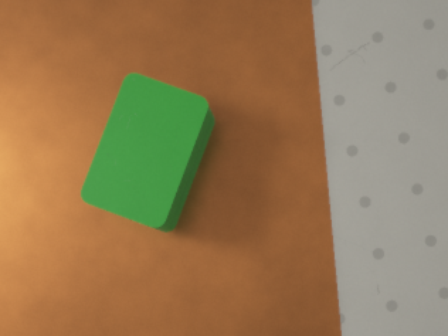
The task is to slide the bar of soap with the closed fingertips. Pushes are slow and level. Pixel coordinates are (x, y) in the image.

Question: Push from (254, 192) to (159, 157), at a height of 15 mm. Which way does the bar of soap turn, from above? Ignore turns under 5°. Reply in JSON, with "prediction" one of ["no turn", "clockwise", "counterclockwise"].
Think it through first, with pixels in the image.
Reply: In the image, it goes mostly left.
The center of mass is at (150, 155).
The push's line passes through the center of mass.
Pushing left, through the center of mass, slides it with almost no turn.
Answer: {"prediction": "no turn"}
